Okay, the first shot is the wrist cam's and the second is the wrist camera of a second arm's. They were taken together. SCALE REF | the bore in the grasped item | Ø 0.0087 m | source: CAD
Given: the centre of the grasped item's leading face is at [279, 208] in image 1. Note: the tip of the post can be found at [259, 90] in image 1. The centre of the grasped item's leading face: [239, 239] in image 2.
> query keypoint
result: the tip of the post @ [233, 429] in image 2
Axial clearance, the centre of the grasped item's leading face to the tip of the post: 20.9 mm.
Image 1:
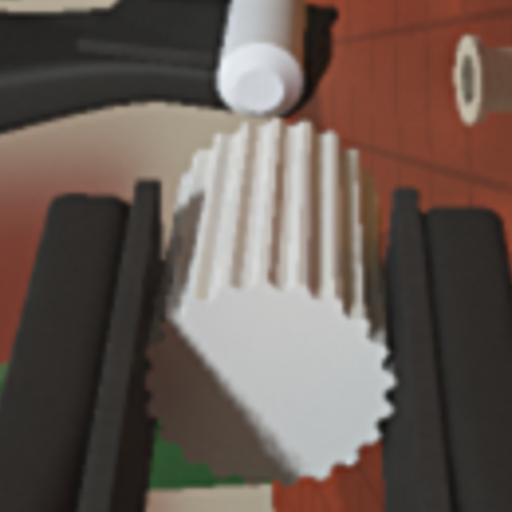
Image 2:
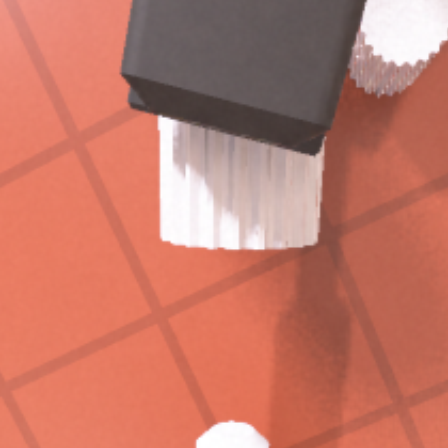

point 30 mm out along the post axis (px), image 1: [239, 273]
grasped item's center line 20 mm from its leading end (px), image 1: [268, 373]
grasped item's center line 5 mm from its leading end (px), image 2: [240, 189]
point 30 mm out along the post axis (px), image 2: [241, 146]
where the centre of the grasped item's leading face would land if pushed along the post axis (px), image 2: [234, 421]
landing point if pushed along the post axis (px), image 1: [286, 91]
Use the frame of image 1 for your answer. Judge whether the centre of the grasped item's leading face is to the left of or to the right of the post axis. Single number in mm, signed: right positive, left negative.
3
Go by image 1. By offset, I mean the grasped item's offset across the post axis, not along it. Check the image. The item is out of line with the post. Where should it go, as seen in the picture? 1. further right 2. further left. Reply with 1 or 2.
2
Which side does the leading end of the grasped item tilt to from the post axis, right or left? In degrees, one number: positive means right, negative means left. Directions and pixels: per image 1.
0
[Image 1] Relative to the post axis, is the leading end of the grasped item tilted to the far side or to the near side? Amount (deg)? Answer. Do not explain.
0°
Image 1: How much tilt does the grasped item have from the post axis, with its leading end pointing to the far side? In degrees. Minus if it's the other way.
0
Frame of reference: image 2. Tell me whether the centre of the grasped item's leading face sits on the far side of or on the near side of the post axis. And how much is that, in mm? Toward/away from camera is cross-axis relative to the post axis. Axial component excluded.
far side, 3 mm
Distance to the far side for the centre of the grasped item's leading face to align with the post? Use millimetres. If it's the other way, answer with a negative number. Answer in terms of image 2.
-3
